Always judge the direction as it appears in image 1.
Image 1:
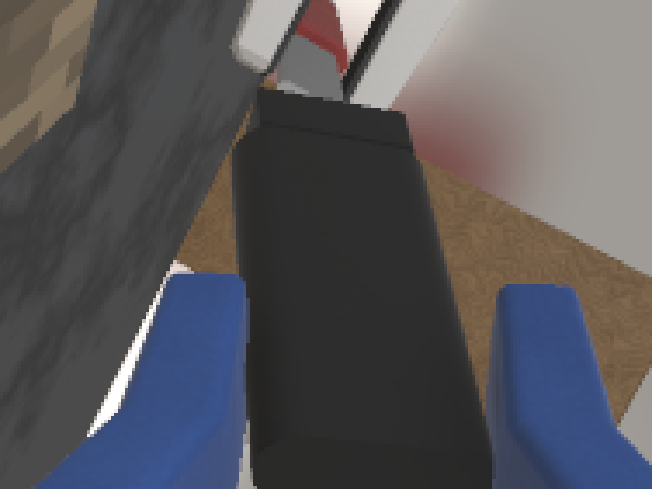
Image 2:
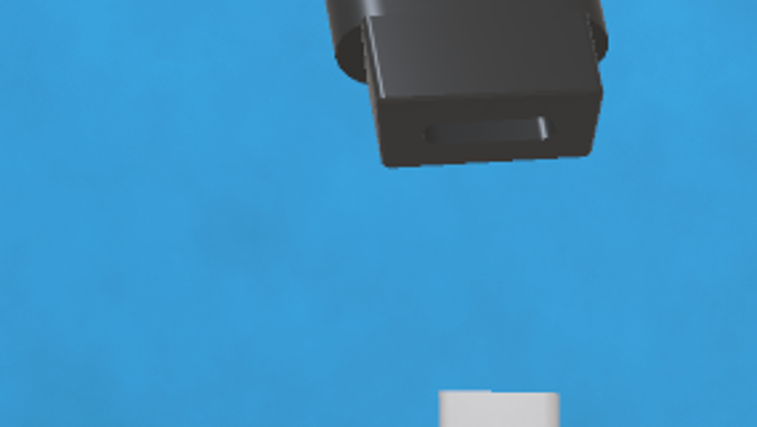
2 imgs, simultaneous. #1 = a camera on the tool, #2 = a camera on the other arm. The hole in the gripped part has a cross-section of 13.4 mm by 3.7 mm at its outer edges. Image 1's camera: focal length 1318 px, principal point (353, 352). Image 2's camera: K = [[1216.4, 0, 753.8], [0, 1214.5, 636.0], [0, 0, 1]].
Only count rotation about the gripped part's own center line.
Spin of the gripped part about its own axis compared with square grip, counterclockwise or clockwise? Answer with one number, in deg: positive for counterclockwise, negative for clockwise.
-14

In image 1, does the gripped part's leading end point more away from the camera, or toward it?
away

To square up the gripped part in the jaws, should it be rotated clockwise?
no
